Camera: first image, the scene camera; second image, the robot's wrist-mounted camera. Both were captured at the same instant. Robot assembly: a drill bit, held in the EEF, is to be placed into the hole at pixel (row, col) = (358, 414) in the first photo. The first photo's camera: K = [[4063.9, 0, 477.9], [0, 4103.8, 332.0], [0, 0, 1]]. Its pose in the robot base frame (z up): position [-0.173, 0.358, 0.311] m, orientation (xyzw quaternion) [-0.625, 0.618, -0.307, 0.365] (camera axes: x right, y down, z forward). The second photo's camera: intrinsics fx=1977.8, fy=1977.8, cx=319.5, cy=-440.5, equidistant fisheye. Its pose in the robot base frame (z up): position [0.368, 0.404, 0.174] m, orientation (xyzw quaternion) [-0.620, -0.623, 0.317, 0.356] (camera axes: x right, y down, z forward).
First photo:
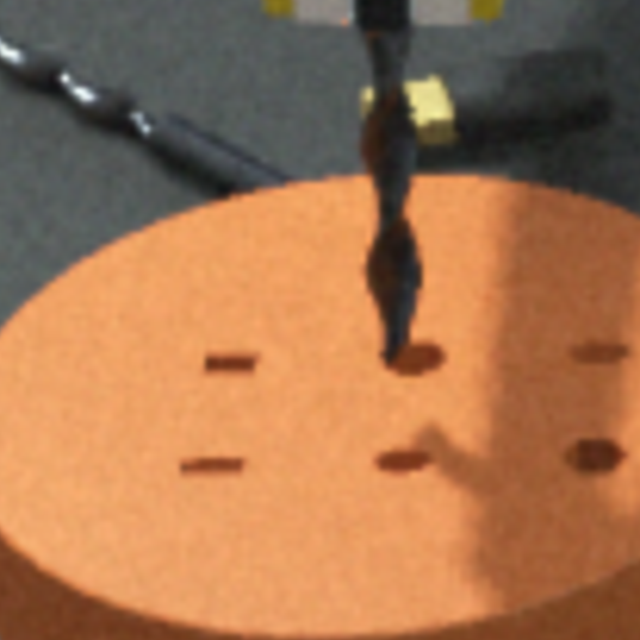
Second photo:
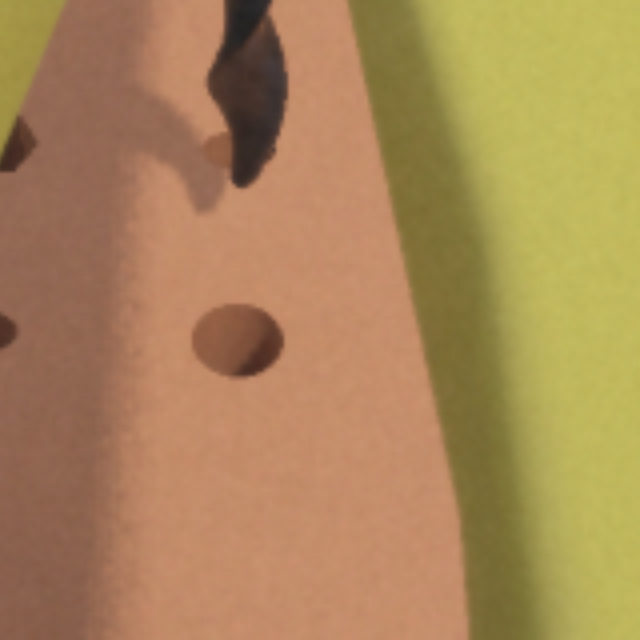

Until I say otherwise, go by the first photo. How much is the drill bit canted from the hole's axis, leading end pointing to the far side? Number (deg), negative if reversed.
0

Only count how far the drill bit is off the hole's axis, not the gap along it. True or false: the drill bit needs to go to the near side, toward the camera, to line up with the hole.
False

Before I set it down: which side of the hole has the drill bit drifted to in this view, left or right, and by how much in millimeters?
Left, 2.3 millimeters

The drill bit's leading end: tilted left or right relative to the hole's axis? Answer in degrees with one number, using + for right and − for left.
-3

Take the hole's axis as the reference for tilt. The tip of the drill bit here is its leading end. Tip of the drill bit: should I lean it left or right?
Right.
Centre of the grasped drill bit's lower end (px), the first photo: (395, 347)
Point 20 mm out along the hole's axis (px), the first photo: (402, 225)
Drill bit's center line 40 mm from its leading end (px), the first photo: (385, 65)
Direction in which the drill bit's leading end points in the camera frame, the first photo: [0.02, 0.84, 0.55]
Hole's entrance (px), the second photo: (237, 340)
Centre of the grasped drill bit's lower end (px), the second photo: (249, 159)
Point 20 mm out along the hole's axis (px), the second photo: (242, 207)
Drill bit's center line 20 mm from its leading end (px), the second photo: (243, 9)
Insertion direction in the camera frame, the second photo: [-0.05, 0.84, 0.54]
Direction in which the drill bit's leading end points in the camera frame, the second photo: [0.00, 0.84, 0.55]
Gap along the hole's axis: 10.4 mm
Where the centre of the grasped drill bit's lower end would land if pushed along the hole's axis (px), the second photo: (246, 227)
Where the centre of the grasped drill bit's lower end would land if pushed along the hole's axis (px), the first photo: (401, 416)
